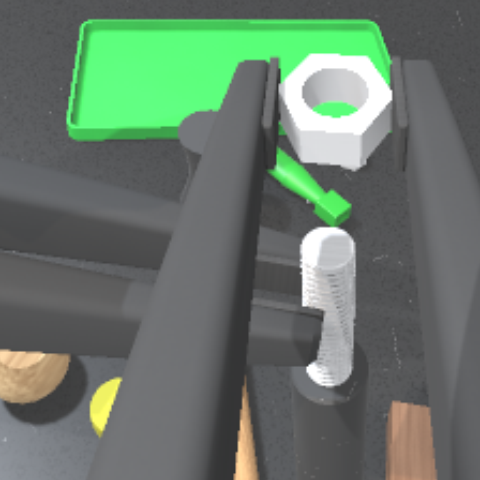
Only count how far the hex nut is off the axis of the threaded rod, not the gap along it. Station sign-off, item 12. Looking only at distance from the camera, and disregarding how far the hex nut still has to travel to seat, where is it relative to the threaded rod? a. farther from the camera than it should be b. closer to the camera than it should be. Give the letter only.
a
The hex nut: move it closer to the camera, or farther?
Closer
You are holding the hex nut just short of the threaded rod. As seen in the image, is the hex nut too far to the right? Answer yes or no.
Yes
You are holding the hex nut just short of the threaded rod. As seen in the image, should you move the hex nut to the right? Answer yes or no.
No
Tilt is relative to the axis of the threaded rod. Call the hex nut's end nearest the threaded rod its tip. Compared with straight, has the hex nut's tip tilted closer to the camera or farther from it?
Farther from the camera.
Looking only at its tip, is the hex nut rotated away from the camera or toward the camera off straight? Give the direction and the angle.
Away from the camera, 10°
